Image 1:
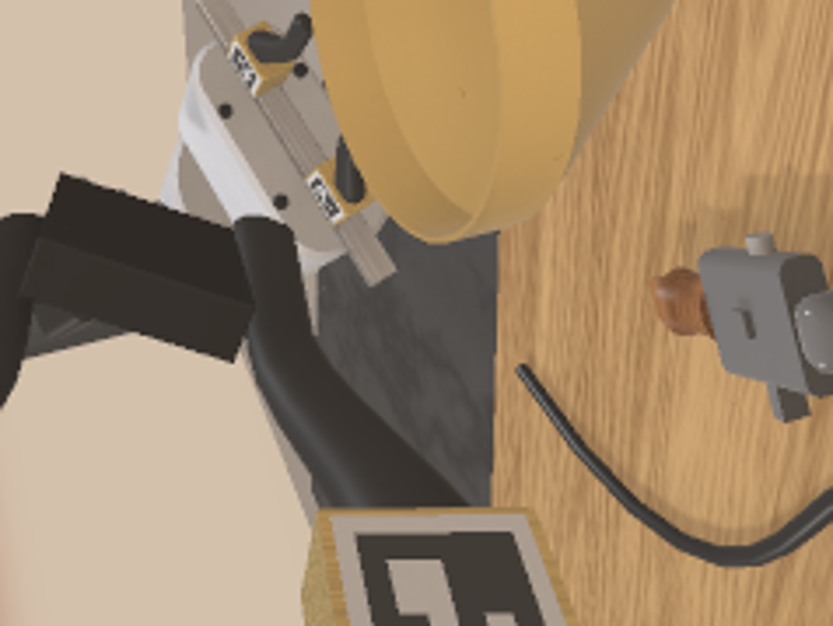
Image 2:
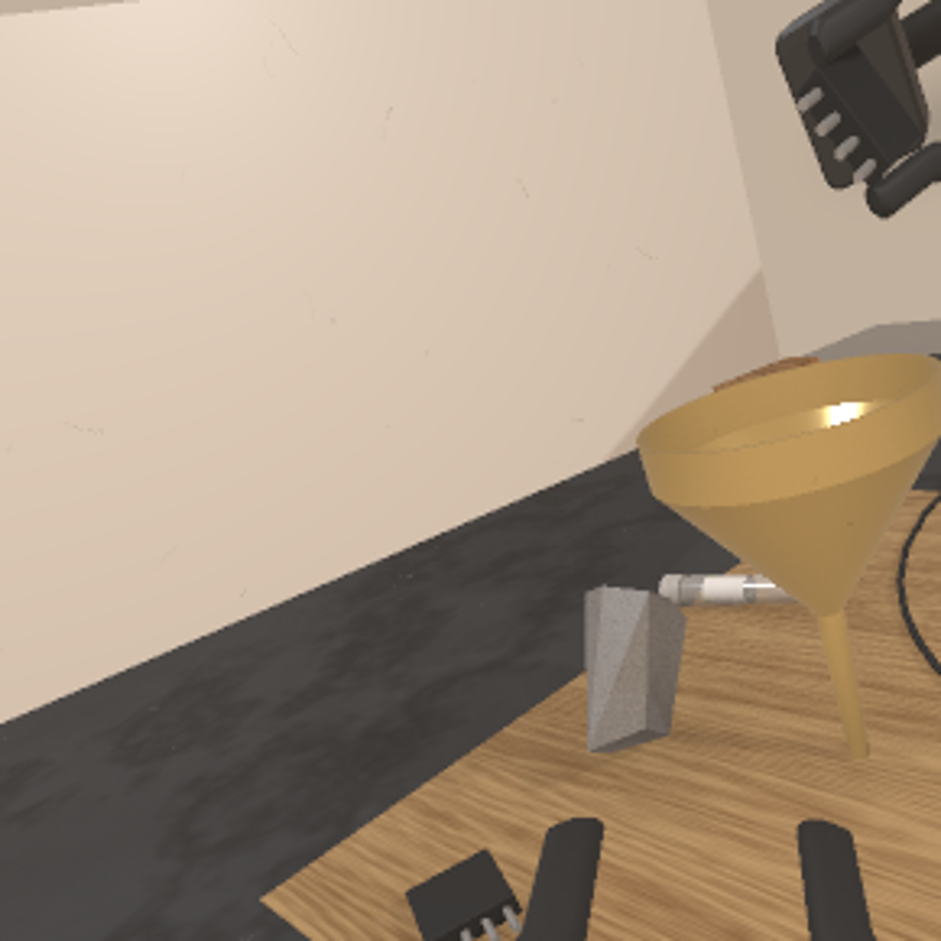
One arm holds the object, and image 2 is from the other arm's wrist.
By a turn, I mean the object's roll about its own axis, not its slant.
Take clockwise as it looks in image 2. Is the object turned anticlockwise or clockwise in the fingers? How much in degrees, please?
Anticlockwise, 18 degrees
